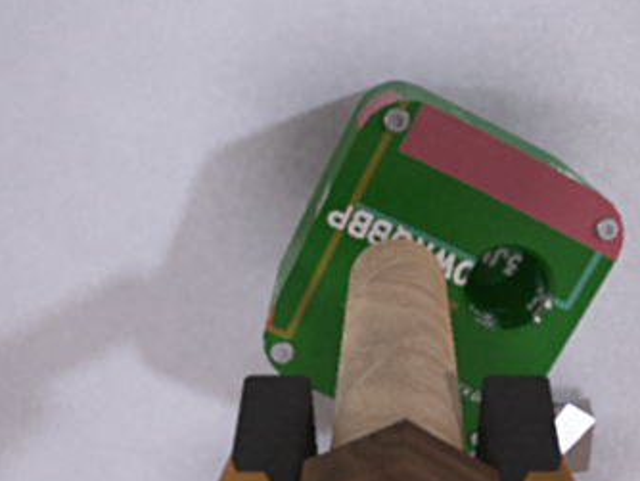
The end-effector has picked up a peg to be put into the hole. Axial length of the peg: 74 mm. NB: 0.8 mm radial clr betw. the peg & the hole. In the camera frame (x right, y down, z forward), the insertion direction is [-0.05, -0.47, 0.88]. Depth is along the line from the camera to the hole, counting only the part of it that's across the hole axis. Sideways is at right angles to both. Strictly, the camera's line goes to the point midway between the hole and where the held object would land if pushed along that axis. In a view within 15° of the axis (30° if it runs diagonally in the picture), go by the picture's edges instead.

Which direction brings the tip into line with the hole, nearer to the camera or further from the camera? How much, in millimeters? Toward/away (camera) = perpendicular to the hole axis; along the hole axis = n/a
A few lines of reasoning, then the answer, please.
Tip at (397, 278), hole at (507, 291)
Gap along the axis ≈ 22.3 mm
Pushed straight in, it lands at (391, 243)
Its miss has a component of 85.1 px nearer to the camera
Scale that way ≈ 4.77 px/mm
Offset = 85.1 / 4.77 = 17.8 mm
=> further, 17.8 mm

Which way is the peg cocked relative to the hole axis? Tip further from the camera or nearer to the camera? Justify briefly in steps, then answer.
If it were straight, the peg would be seen about 18° from end-on
It's seen about 22° from end-on
Its tail end leans 22 - 18 = 4° further from the camera, so its tip points nearer to the camera
=> nearer

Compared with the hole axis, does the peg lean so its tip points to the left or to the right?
right

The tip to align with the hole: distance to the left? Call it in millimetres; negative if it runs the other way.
-18.5

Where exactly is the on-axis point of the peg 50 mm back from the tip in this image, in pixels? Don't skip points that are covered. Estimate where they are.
(397, 432)

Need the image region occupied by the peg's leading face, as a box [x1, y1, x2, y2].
[362, 245, 432, 310]

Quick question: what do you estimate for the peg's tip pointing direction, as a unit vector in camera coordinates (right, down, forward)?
[0.00, -0.54, 0.84]

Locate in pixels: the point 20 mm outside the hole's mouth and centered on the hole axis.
(526, 327)
